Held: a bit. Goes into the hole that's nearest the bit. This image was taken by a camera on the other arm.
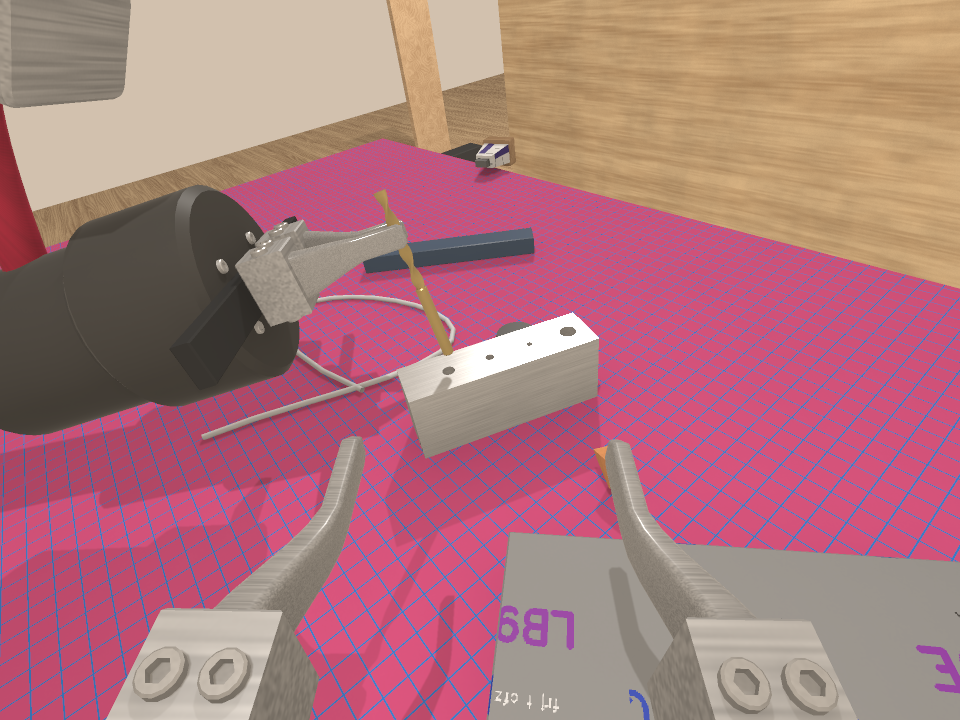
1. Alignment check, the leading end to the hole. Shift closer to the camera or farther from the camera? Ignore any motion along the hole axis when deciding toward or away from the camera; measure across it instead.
closer
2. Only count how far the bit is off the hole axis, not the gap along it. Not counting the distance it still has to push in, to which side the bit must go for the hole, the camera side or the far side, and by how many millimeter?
To the camera side, 2.4 mm.
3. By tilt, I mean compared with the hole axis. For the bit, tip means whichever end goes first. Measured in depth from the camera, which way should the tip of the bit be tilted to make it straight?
Away from the camera
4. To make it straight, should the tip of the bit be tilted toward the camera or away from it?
The tip should be tilted 10° away from the camera.
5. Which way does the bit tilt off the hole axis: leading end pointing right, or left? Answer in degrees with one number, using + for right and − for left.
10
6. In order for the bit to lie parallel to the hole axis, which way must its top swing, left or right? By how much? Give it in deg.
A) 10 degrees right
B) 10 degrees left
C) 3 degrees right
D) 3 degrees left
A
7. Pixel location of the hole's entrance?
[448, 370]
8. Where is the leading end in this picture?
[448, 353]
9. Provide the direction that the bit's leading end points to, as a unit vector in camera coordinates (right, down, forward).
[0.32, 0.82, 0.48]
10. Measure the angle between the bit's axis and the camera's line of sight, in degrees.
63
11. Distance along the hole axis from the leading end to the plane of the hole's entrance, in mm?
7.7 mm
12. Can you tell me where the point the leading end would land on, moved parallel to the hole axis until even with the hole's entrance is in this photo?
[451, 366]
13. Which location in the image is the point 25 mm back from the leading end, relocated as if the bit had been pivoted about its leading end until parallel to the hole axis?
[438, 305]
